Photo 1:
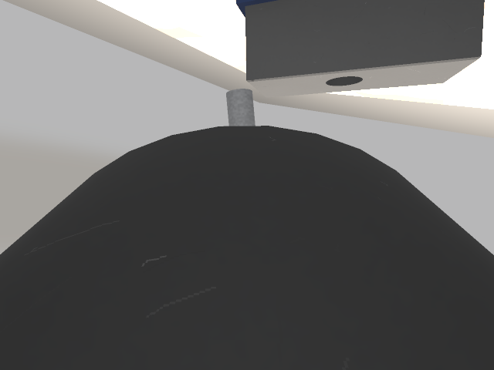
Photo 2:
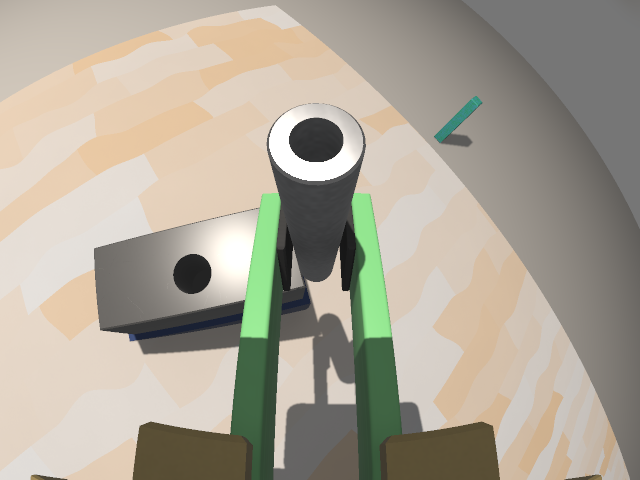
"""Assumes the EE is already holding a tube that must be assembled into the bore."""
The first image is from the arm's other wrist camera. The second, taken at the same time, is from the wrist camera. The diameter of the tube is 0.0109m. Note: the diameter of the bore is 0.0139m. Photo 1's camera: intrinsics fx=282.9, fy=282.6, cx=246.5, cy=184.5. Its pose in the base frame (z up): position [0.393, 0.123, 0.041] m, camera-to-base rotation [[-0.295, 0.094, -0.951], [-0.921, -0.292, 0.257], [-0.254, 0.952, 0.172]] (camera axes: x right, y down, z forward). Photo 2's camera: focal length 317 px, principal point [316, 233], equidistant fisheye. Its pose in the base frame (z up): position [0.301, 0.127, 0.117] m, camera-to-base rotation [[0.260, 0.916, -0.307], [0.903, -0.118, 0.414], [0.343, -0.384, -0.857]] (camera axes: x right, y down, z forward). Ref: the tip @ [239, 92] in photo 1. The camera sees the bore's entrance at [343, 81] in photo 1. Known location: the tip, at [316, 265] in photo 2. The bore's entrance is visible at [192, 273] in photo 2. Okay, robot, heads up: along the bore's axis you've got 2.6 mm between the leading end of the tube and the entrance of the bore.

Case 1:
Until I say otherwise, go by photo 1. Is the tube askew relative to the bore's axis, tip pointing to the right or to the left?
left

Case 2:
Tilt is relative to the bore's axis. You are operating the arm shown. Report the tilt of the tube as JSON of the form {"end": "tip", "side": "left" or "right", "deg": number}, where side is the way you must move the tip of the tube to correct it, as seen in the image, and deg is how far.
{"end": "tip", "side": "right", "deg": 5}

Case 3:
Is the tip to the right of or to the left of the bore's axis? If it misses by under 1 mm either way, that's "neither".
left

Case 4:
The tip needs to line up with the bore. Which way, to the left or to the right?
right
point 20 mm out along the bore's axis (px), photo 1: [343, 132]
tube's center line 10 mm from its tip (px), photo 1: [241, 117]
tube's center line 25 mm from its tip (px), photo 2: [316, 246]
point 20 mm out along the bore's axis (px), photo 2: [171, 257]
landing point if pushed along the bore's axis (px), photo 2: [315, 267]
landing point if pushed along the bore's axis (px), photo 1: [239, 86]
